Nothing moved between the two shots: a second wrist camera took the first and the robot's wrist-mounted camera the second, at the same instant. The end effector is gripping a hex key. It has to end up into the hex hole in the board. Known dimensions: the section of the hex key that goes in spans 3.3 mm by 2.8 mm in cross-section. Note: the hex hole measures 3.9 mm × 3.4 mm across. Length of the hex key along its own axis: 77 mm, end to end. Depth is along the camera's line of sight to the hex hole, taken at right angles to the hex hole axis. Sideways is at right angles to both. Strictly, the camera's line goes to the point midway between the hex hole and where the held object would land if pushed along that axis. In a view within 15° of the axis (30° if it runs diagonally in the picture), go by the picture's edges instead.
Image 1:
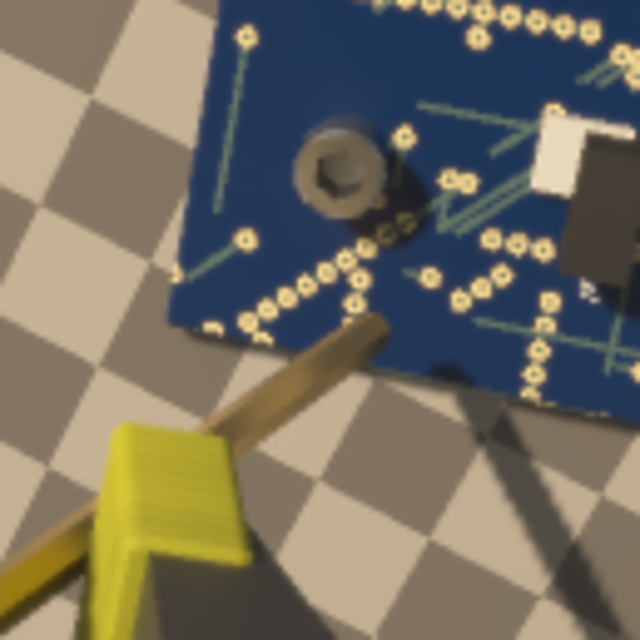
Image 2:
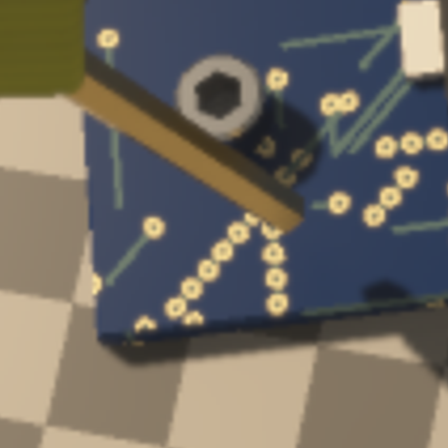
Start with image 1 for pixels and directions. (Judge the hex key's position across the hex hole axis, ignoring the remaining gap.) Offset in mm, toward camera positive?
-9 mm

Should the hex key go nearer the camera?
Yes

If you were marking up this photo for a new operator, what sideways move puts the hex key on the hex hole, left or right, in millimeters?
Left, 6 mm

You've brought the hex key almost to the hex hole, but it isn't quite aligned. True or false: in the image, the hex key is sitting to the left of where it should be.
False

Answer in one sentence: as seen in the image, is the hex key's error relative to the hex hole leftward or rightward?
Its error is rightward.

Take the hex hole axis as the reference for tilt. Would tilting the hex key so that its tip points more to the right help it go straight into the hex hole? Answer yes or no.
no

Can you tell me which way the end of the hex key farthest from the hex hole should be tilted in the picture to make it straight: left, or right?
Right
